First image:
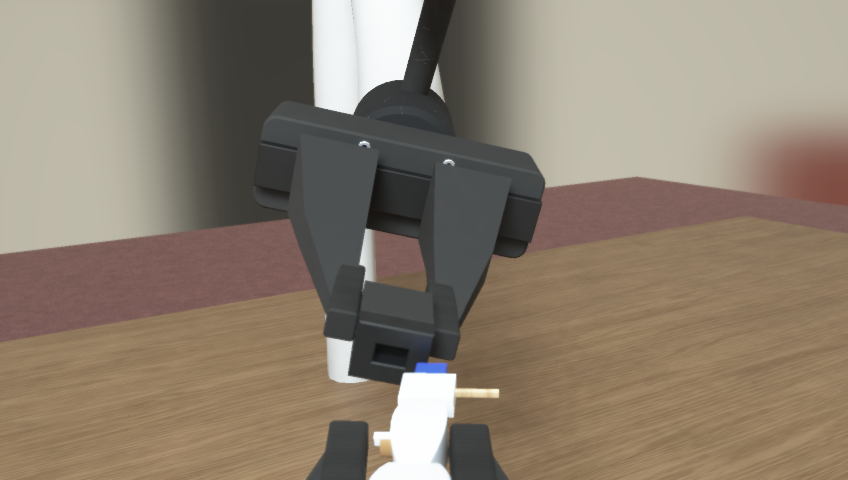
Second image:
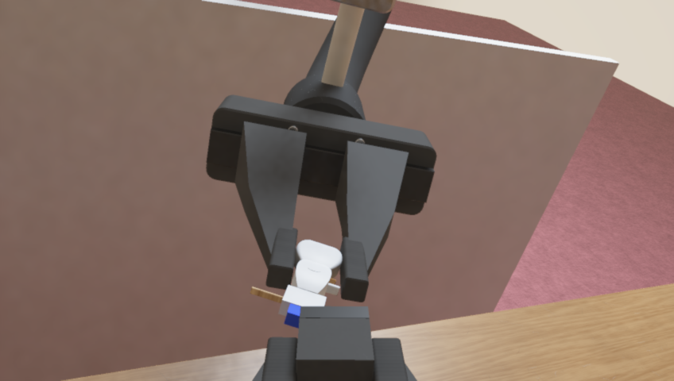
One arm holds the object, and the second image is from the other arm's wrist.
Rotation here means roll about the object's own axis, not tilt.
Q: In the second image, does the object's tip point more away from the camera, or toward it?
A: toward
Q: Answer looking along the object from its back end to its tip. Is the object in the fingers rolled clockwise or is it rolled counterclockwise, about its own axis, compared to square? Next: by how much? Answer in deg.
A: counterclockwise, 6°
